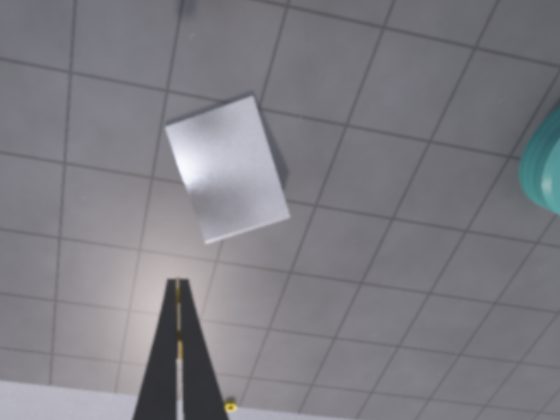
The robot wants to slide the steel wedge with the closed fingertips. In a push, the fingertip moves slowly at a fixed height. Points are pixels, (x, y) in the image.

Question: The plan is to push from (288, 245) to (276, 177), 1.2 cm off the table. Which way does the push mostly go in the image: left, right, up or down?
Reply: up

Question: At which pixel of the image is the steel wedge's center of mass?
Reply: (231, 183)

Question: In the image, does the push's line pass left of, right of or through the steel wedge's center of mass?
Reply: Right of it

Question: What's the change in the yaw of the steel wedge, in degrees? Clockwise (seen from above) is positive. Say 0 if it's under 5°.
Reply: -33
